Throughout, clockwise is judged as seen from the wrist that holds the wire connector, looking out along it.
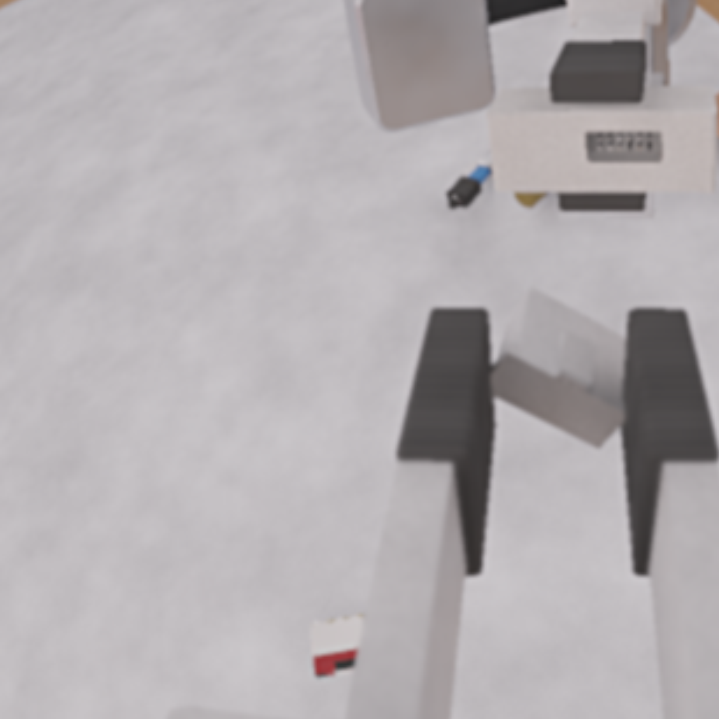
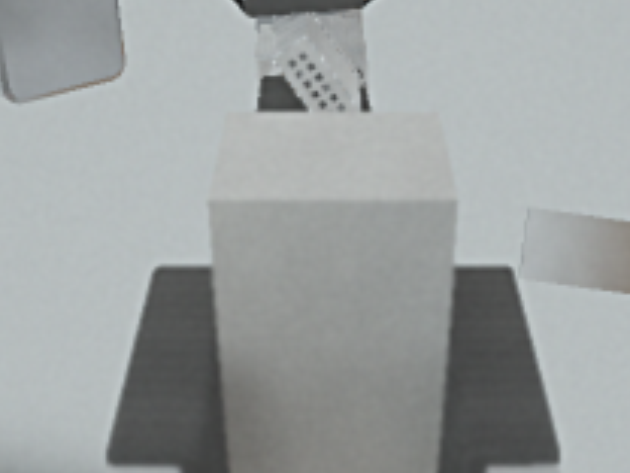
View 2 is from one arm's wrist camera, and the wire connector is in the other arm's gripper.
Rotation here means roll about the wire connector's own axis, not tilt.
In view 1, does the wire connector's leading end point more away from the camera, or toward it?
Away
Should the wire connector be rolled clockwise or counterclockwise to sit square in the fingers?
Counterclockwise
